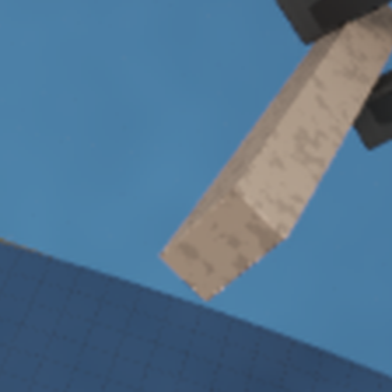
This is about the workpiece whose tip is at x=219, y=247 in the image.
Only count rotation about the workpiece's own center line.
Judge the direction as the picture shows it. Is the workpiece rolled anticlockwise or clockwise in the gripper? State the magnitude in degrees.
Anticlockwise, 18°
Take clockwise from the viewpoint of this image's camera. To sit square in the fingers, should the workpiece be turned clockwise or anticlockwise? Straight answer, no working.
Clockwise
